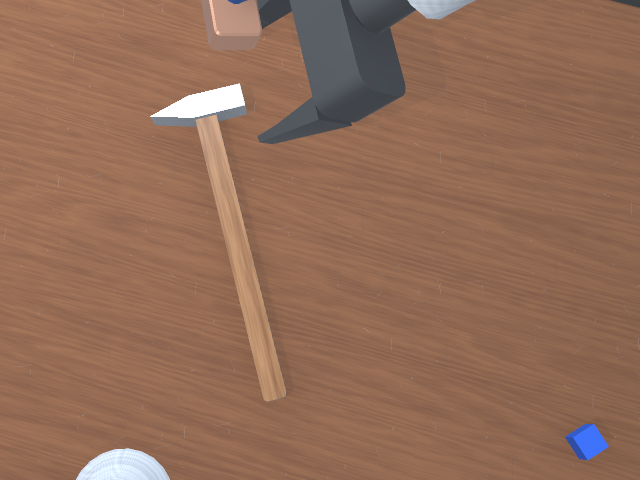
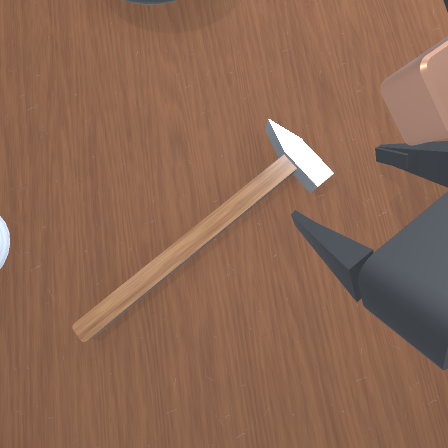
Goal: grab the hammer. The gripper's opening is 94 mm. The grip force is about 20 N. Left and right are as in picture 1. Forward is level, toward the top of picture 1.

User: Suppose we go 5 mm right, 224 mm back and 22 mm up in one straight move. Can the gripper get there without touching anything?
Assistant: Yes.
